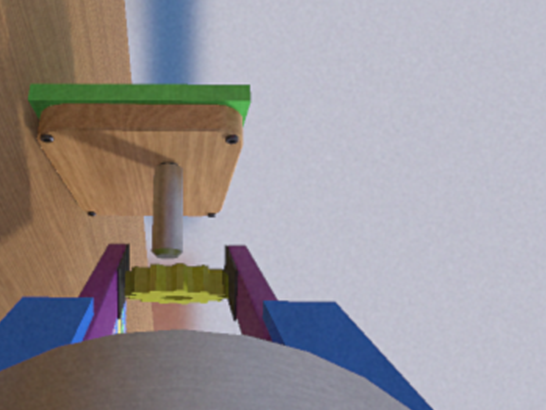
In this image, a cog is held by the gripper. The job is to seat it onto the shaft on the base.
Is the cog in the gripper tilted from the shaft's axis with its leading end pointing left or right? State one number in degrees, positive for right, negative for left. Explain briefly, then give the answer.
Leading end at (176, 273)
10 mm back along its center line: (176, 299)
If it were straight, that would be at (176, 299)
The difference has a component of 0.0 px right
At about 2.59 px/mm, that's 0.0 / 2.59 = 0.0 mm
Its rear end leans asin(0.0 / 10) = 0° that way
So: 0
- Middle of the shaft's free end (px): (167, 256)
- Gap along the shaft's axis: 6.5 mm
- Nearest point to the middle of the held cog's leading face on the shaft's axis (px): (166, 273)
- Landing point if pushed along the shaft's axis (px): (176, 257)
